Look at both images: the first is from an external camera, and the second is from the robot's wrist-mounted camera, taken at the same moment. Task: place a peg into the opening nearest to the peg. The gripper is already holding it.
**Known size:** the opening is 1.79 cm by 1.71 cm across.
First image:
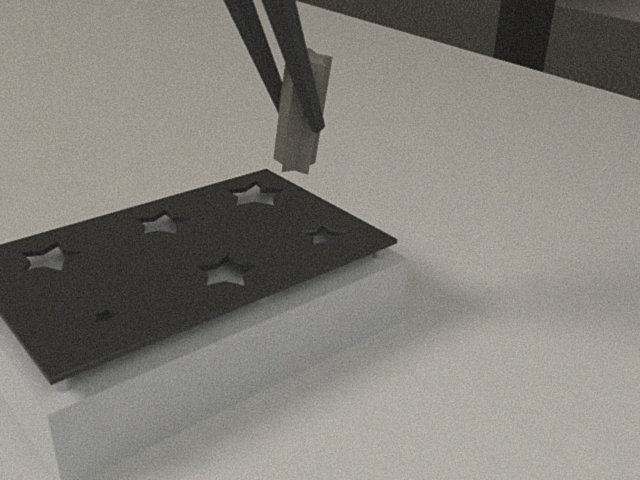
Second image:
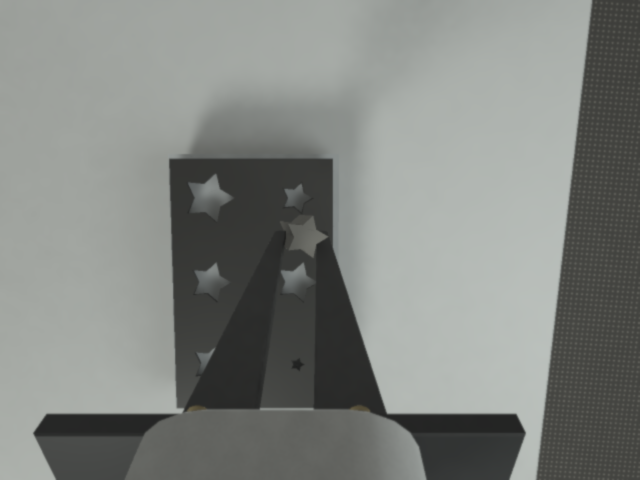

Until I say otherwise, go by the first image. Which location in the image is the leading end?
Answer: (294, 164)
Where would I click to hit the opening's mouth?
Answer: (324, 234)
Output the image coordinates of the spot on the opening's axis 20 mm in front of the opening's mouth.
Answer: (326, 193)
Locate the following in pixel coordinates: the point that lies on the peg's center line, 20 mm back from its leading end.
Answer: (300, 119)
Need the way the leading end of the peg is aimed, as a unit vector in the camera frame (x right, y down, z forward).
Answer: [-0.14, 0.80, 0.58]
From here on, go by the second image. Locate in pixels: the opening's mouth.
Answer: (296, 197)
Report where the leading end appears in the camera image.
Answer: (294, 231)
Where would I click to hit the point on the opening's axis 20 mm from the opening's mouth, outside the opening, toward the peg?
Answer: (294, 197)
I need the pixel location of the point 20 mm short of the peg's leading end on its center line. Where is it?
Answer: (298, 233)
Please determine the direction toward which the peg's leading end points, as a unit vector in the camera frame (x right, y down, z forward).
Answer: [-0.17, -0.07, 0.98]
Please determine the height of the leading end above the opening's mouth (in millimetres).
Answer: 38
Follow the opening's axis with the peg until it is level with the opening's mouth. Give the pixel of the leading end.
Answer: (298, 227)
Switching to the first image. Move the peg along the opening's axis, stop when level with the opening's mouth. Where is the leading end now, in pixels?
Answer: (293, 247)
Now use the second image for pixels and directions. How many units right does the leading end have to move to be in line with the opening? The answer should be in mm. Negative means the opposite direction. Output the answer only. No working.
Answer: -1
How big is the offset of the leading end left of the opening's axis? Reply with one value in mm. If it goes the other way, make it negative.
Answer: -1
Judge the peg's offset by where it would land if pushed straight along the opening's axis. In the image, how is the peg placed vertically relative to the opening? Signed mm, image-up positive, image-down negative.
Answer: -18 mm
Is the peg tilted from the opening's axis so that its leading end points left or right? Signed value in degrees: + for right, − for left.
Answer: -10
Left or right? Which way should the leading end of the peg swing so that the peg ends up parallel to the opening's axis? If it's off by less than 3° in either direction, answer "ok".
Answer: right
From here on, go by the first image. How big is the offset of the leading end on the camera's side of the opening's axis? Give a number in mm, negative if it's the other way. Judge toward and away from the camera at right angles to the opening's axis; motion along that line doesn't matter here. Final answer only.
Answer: +12
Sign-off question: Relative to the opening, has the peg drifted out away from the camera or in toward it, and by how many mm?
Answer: In toward the camera, 12 mm
